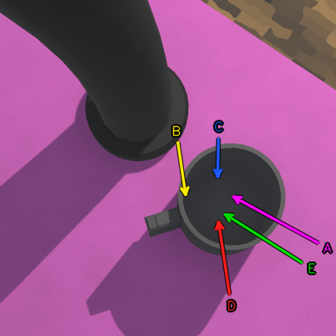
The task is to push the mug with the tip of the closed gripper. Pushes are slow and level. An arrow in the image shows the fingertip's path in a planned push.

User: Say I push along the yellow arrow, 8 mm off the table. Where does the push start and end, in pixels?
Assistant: From (177, 142) to (185, 194)

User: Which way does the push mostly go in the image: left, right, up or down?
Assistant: down

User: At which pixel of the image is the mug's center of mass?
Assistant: (219, 206)

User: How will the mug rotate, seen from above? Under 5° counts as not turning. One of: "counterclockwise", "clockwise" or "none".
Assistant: counterclockwise
